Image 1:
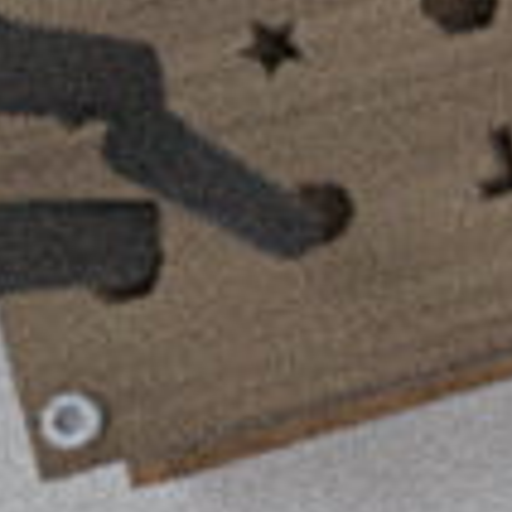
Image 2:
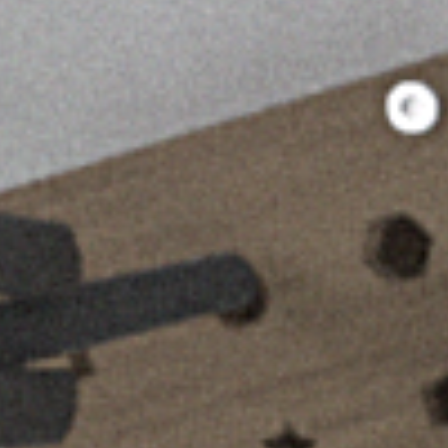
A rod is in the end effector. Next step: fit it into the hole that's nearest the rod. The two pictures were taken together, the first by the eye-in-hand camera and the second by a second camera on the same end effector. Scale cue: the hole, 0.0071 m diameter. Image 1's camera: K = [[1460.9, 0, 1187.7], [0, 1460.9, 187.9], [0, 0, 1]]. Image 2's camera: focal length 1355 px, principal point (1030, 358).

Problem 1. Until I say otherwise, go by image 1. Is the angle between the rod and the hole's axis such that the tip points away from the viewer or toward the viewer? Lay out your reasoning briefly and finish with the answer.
Tip at (288, 230)
30 mm back along its center line: (181, 165)
If it were straight, that would be at (135, 209)
The difference has a component of 31.3 px toward the viewer
At about 11.94 px/mm, that's 31.3 / 11.94 = 2.6 mm
Its rear end leans asin(2.6 / 30) = 5° that way, so its tip points away from the viewer
So: away
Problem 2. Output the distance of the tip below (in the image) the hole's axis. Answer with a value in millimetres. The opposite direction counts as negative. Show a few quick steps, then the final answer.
Tip at (288, 230), hole at (318, 211)
Gap along the axis ≈ 3.0 mm
Pushed straight in, it lands at (300, 232)
Its miss has a component of 23.8 px toward the bottom of the picture
Scale that way ≈ 8.96 px/mm
Offset = 23.8 / 8.96 = 2.7 mm
So: 2.7
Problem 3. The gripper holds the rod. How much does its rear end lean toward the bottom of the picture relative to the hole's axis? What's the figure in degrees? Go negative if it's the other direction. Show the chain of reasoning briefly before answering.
Tip at (288, 230)
30 mm back along its center line: (181, 165)
If it were straight, that would be at (135, 209)
The difference has a component of 50.6 px toward the top of the picture
At about 11.14 px/mm, that's 50.6 / 11.14 = 4.5 mm
Its rear end leans asin(4.5 / 30) = 9° that way, so its tip points toward the bottom of the picture
So: -9
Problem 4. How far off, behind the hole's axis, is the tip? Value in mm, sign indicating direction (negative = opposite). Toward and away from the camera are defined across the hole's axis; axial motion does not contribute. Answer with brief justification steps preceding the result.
Image 1: tip at (288, 230), hole at (318, 211)
Image 2: tip at (233, 278), hole at (235, 297)
Let g be the gap along the axis, d the offset away from image 1's camera, and s the offset downward in image 1
s ≈ 2.7 mm
In image 1 it looks 2.3 mm out along the axis: 0.39 g + 0.92 d - 0.02 s = 2.3
In image 2 it looks -0.1 mm out along the axis: 0.51 g - 0.83 d - 0.21 s = -0.1
Solving: g = 3.0 mm, d = 1.3 mm
So: 1.3
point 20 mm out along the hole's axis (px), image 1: (230, 195)
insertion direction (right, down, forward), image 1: [-0.15, 0.09, 0.98]
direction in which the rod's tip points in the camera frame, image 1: [-0.25, 0.23, 0.94]
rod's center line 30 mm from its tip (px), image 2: (23, 330)
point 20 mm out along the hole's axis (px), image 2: (125, 306)
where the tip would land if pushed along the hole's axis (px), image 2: (248, 278)
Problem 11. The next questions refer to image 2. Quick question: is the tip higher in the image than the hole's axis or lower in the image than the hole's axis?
higher
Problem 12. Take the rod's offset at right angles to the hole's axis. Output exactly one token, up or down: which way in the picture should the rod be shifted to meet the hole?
down
